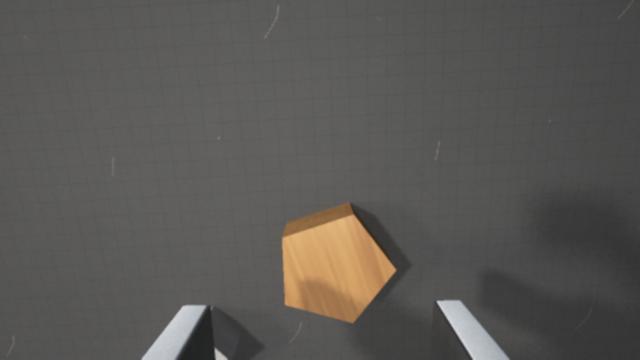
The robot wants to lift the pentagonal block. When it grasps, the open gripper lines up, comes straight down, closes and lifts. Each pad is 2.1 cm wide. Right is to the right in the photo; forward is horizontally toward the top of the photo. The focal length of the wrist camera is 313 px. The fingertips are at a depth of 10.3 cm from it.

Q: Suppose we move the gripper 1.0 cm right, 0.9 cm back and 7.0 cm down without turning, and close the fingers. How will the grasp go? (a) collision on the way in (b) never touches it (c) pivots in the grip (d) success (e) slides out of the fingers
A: d

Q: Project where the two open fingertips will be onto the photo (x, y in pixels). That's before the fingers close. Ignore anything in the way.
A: (273, 260) and (403, 257)

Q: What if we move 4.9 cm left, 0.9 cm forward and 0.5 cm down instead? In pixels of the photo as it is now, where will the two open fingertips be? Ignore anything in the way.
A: (71, 300) and (283, 296)

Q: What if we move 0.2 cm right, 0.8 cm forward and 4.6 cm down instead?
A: (249, 251) and (403, 248)
